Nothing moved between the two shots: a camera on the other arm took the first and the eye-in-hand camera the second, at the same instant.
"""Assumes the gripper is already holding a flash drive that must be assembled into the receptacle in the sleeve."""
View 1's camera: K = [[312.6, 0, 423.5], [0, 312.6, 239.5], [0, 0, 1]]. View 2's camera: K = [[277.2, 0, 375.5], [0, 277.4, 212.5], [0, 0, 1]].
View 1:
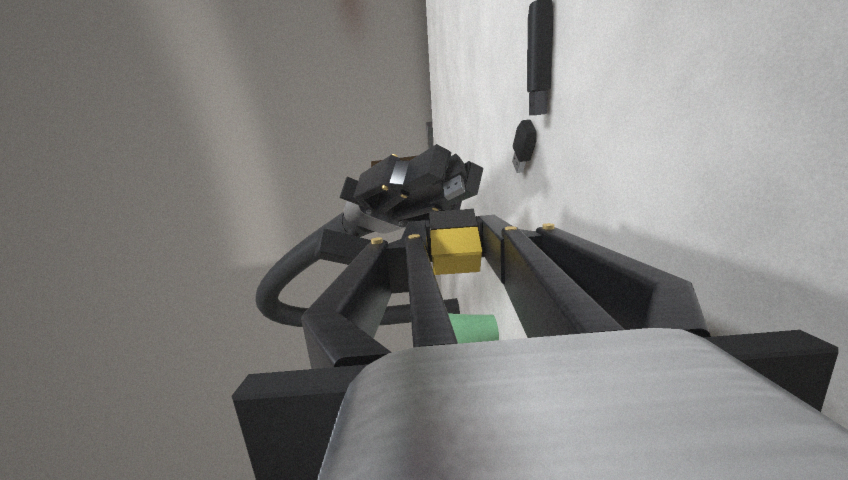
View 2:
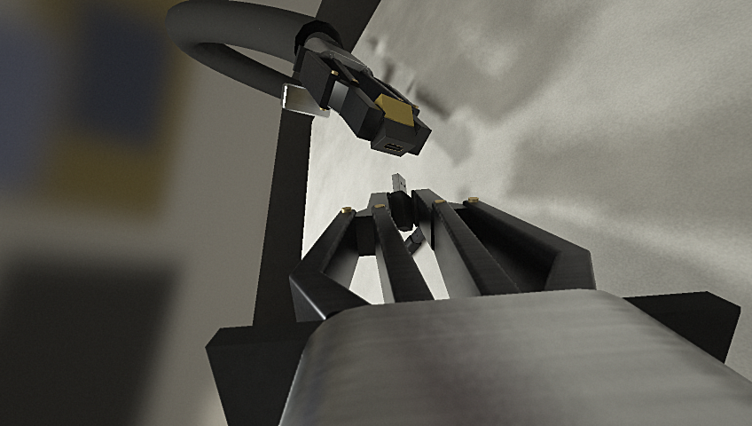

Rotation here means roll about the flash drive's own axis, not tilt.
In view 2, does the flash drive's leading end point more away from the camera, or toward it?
Away
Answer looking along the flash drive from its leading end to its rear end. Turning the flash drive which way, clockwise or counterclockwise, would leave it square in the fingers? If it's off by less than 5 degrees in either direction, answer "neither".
Counterclockwise
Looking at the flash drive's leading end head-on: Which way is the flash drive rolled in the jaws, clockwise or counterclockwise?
Clockwise
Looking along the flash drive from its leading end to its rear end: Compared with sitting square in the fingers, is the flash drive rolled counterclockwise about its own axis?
No
